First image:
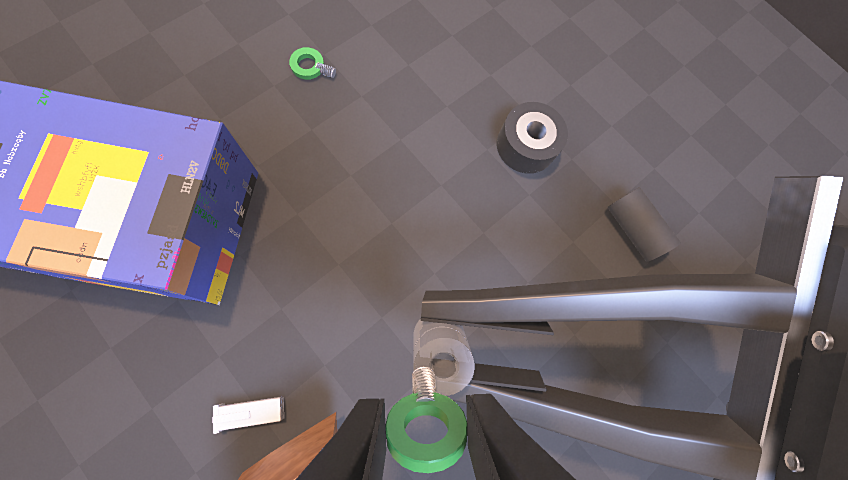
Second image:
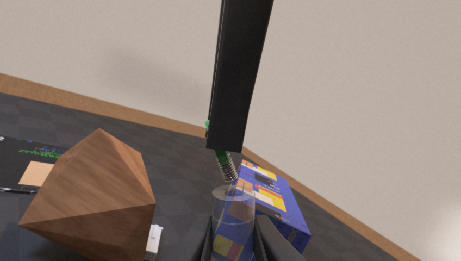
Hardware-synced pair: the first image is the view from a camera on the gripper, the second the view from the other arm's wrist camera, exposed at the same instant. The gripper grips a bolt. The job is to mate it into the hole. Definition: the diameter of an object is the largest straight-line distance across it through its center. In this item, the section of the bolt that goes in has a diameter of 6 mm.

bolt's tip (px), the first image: (423, 374)
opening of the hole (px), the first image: (444, 367)
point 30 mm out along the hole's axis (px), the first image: (454, 433)
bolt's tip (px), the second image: (231, 178)
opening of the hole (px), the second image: (233, 192)
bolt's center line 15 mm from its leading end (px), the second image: (218, 144)
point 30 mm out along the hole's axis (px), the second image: (234, 113)
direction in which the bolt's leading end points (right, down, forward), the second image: [0.34, 0.93, 0.16]
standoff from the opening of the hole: 3.5 mm
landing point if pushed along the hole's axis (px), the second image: (231, 186)
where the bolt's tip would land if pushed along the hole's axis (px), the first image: (423, 368)

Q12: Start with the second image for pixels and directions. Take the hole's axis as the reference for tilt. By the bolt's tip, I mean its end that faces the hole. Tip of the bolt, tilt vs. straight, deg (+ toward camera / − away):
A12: -3°

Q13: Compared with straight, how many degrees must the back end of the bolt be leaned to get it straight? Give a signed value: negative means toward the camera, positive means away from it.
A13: +3°

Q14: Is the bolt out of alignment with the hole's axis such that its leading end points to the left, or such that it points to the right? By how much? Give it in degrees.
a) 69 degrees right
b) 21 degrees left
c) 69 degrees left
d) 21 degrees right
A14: d

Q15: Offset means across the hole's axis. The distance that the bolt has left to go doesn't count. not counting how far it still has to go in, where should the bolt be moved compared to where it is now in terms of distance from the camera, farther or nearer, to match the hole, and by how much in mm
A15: nearer, 5.5 mm

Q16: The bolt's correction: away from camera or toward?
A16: Toward the camera.

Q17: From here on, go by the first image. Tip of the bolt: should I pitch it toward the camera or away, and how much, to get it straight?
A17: Away, 21°

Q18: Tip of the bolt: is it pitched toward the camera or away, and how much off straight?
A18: Toward, 21°
